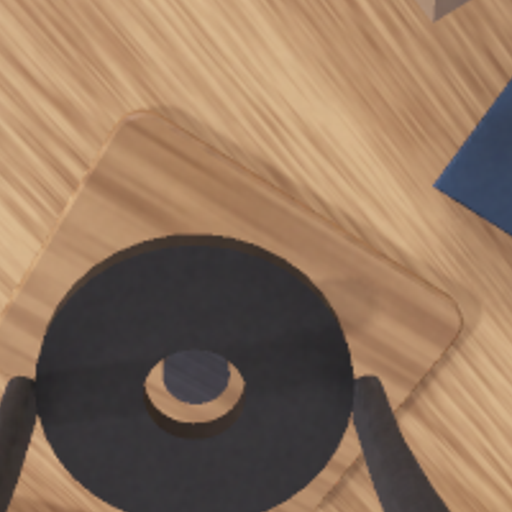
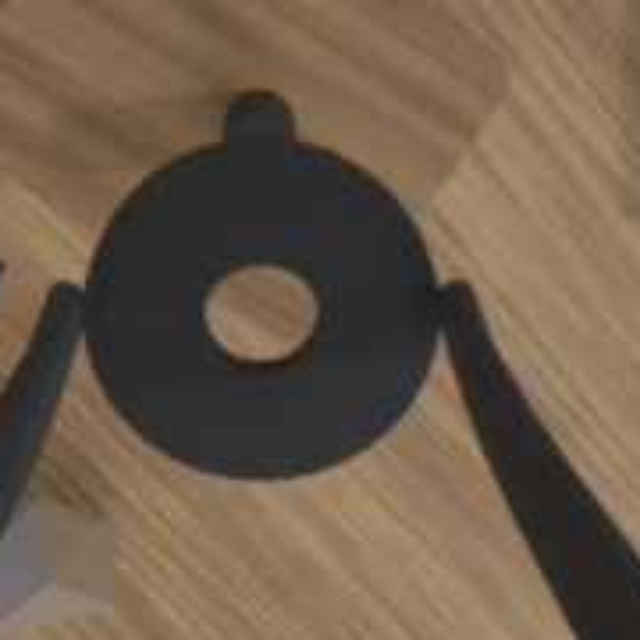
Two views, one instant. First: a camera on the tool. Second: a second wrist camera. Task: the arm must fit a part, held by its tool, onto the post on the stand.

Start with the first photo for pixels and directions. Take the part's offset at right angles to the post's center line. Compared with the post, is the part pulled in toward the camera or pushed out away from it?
Pulled in
